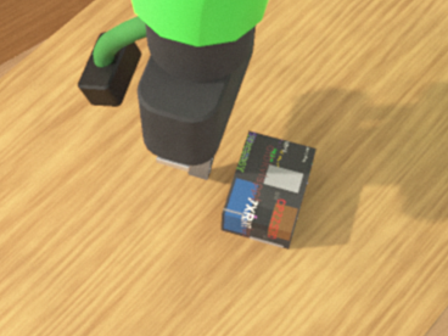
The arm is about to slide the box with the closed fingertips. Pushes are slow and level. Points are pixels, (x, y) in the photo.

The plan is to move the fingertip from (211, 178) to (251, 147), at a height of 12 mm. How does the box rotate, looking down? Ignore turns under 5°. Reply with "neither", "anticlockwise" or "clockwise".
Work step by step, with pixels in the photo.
In the photo, it goes mostly right.
The center of mass is at (268, 189).
The push's line passes above the center of mass.
Pushing right, above the center of mass, turns it clockwise.
Answer: clockwise
